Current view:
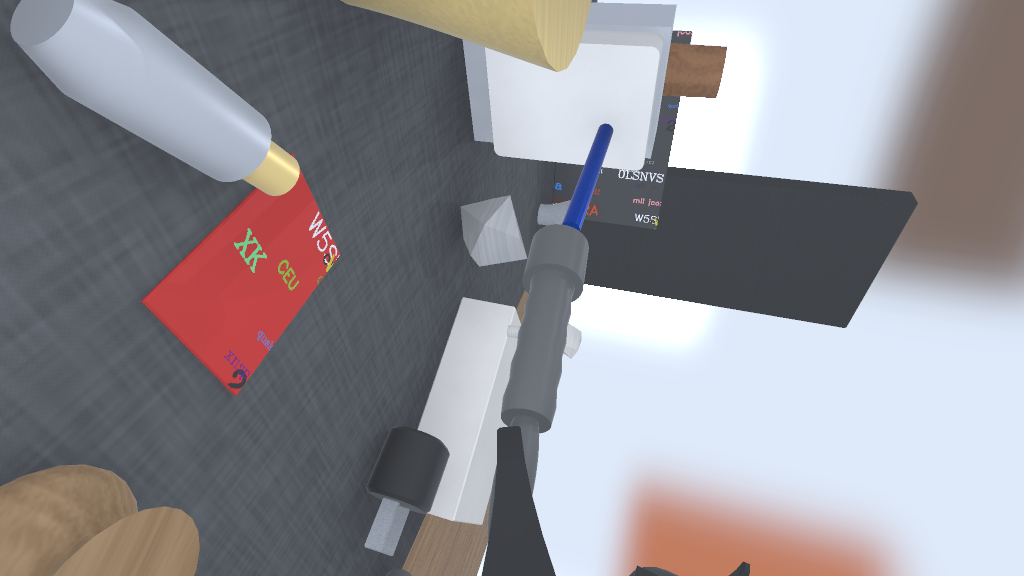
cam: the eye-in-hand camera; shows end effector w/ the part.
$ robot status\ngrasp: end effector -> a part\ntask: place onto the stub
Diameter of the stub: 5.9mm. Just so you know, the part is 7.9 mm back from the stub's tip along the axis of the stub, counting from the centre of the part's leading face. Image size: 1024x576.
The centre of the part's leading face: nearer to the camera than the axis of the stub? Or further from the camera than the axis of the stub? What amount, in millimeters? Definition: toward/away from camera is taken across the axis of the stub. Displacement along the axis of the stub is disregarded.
0 mm
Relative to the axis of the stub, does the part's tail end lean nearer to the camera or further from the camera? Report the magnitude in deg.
2 degrees further
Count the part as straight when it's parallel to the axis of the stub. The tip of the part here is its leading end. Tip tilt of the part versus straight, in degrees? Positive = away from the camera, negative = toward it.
-2°
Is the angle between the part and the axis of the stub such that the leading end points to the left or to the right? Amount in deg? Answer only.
6 degrees left
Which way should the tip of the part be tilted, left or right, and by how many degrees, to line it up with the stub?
Right, 6 degrees
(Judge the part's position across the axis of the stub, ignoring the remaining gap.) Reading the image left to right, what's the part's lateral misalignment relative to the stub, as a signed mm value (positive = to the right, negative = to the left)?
-1 mm
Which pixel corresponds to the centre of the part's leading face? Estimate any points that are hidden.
x=560, y=245
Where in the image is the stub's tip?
x=570, y=229
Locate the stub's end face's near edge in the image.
x=573, y=222
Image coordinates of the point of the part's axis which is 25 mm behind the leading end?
x=547, y=310
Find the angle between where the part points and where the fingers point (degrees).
15
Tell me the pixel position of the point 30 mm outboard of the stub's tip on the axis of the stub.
x=545, y=298
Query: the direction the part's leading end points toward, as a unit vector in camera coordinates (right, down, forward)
[0.20, -0.73, 0.65]
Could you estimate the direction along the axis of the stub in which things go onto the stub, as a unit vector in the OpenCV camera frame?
[0.30, -0.68, 0.67]
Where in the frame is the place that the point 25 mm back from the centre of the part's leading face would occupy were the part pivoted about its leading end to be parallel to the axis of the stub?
x=538, y=305
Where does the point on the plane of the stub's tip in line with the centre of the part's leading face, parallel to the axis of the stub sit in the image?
x=566, y=229
